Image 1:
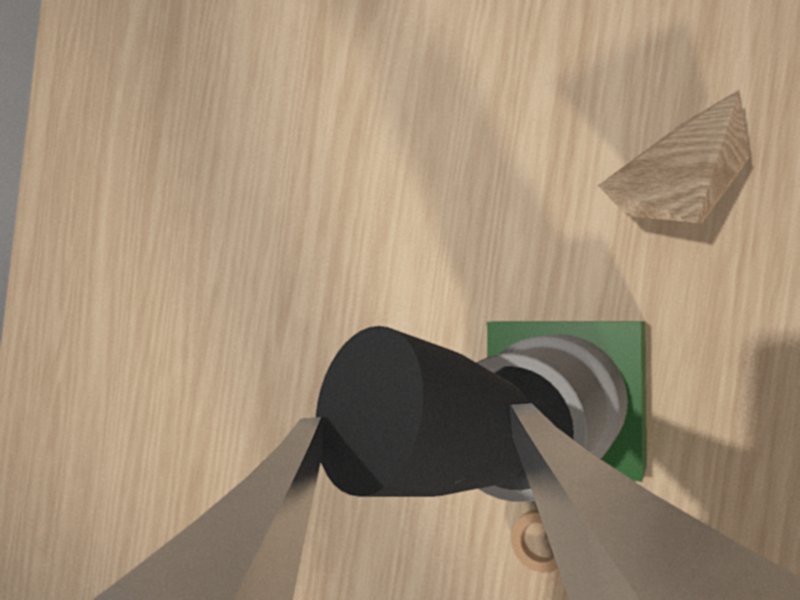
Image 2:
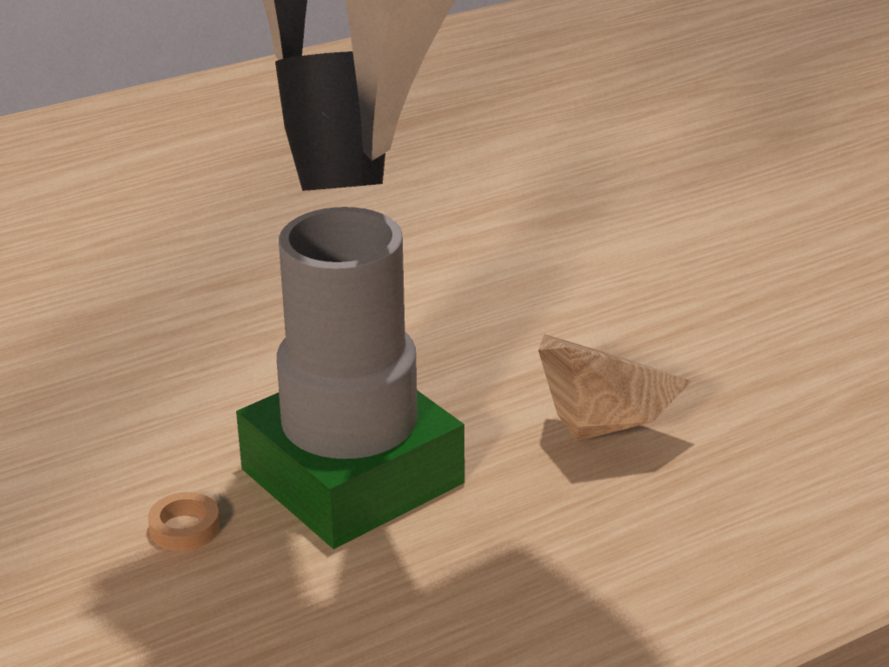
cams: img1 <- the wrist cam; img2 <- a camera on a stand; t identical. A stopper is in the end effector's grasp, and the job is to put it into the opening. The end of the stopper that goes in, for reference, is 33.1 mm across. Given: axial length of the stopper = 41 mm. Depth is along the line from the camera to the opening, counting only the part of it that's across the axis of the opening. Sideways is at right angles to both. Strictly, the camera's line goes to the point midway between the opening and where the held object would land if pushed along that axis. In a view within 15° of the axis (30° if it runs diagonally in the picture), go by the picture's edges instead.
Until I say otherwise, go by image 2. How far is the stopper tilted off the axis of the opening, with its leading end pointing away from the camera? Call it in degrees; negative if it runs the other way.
-28
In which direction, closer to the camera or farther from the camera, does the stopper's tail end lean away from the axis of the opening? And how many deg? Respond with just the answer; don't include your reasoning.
farther, 28 degrees
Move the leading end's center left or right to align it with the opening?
left
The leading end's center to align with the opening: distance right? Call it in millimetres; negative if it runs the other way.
-1
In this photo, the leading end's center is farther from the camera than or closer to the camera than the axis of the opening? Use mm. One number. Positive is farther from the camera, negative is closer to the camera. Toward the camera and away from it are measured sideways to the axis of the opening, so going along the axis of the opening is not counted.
1
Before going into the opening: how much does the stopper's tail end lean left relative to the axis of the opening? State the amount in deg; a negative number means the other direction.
2
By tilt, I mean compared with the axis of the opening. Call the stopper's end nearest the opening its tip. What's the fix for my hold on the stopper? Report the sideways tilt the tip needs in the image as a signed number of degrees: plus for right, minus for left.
-2°
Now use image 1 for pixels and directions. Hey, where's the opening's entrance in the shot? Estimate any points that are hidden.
[510, 427]
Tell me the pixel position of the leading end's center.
[492, 431]
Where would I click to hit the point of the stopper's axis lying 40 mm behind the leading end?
[367, 408]
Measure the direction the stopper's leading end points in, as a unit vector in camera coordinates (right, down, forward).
[0.74, 0.25, 0.63]
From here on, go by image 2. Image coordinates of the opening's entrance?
[340, 235]
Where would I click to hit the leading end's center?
[342, 187]
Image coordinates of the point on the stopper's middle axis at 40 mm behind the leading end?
[330, 60]
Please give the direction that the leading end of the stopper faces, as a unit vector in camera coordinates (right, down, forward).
[0.09, 0.99, 0.09]
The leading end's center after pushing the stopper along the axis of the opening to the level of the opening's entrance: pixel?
[344, 234]
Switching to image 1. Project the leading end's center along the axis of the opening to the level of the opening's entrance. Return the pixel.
[510, 421]
